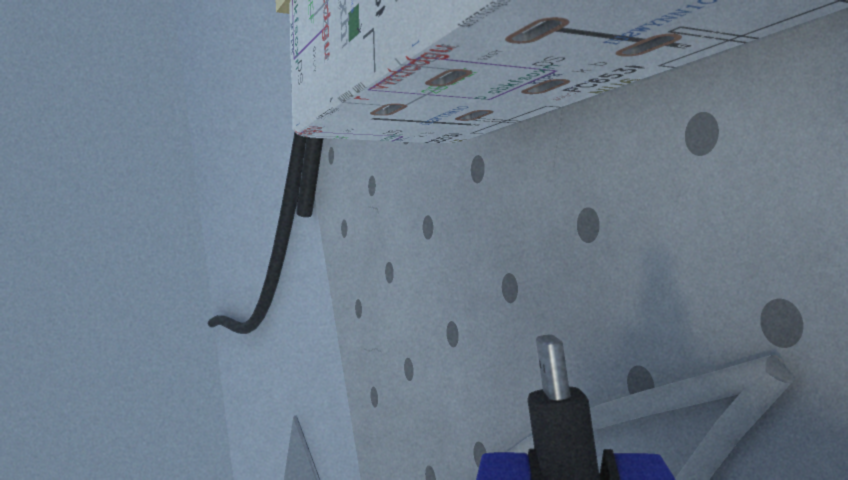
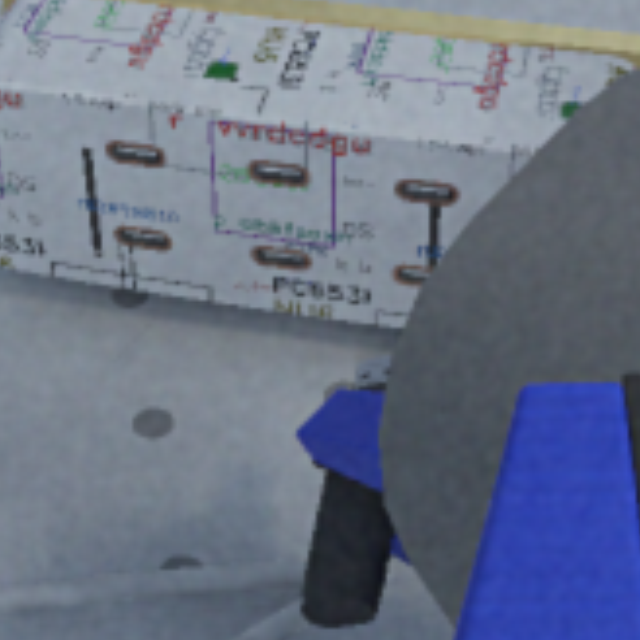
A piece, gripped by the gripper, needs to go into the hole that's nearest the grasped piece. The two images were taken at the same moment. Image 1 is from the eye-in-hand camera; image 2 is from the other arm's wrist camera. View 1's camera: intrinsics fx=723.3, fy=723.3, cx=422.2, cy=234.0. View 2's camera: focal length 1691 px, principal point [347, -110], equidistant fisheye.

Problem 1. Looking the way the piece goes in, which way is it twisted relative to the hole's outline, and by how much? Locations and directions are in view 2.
Counterclockwise, 27°

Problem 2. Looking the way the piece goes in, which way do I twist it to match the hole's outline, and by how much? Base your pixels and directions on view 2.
Clockwise, 27°

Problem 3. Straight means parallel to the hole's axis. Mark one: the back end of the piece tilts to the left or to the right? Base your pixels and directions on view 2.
right

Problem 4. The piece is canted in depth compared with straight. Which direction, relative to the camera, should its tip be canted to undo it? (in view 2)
Away from the camera
